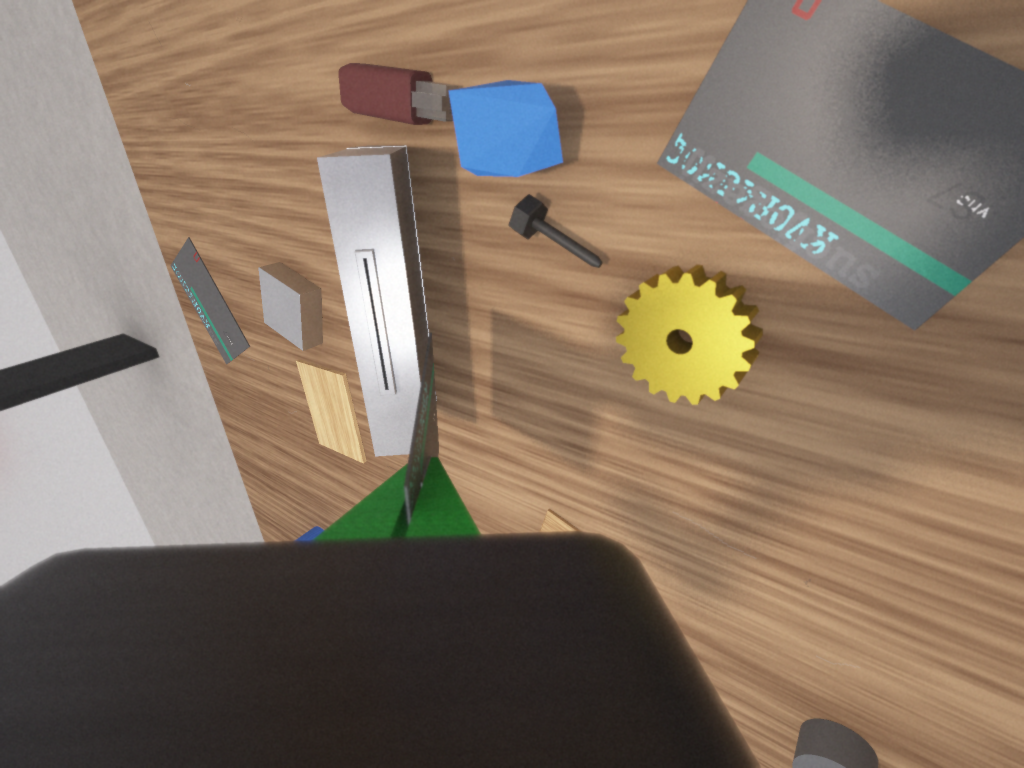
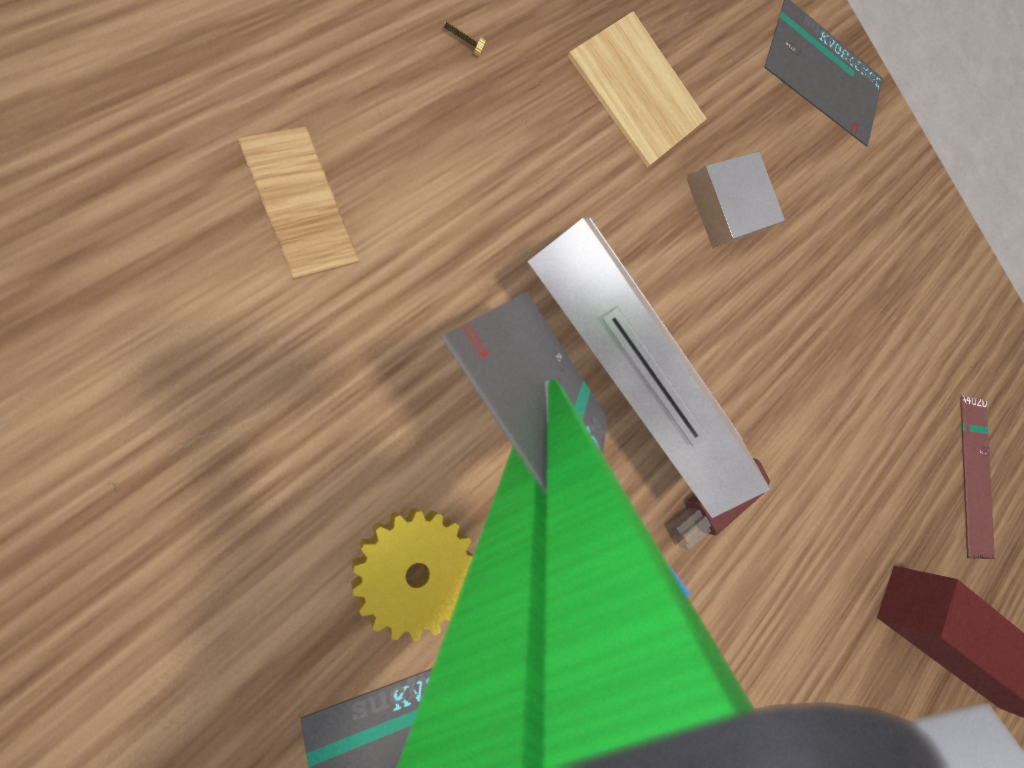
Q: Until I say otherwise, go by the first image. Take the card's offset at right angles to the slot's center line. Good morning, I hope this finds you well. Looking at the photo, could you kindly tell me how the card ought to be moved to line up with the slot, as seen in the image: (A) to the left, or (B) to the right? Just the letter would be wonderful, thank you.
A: A

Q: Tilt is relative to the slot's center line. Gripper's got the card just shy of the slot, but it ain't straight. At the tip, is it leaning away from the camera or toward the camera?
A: Toward

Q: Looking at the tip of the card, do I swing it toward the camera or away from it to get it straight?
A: Away

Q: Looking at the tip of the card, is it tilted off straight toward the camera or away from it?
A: Toward

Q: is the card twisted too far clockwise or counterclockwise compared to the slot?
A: clockwise

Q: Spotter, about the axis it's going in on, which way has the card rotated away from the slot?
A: Clockwise

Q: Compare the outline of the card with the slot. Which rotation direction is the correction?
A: Counterclockwise

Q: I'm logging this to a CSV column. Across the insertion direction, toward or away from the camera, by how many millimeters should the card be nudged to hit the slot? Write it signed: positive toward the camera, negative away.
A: 17.6
